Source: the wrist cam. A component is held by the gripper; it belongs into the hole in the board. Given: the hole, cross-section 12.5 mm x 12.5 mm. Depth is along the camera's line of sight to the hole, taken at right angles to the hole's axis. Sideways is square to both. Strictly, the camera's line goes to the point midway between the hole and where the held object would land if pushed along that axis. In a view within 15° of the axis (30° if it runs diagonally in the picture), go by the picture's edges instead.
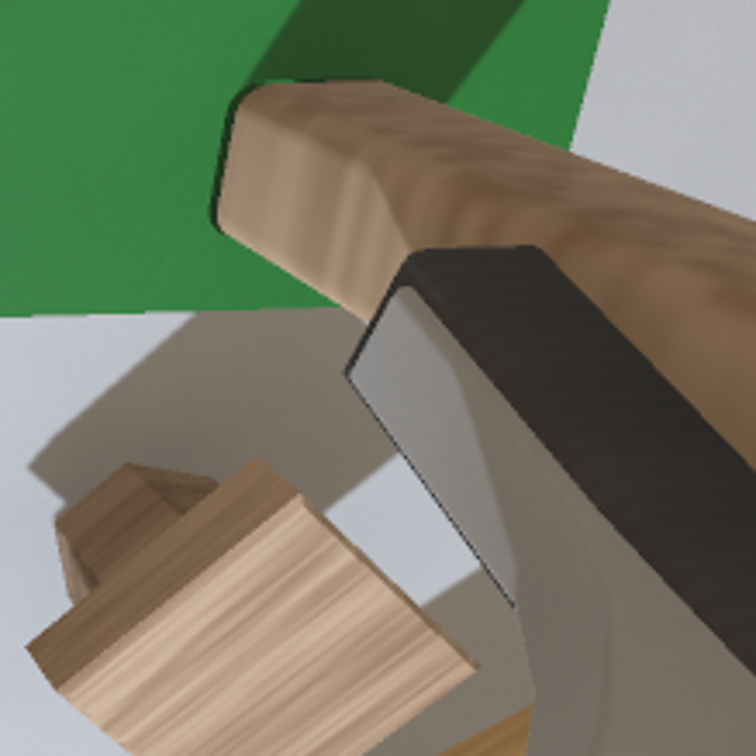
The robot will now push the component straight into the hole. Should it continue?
Yes. It's lined up and straight, so guide it straight in.
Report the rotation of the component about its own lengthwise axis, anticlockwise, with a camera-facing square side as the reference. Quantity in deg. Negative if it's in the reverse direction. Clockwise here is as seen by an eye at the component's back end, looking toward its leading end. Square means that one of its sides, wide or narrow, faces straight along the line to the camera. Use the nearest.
+26
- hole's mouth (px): (299, 158)
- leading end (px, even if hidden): (301, 158)
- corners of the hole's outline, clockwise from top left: (231, 81), (398, 75), (363, 233), (203, 238)
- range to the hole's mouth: 13.2 cm
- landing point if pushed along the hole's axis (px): (299, 157)
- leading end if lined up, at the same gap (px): (300, 159)
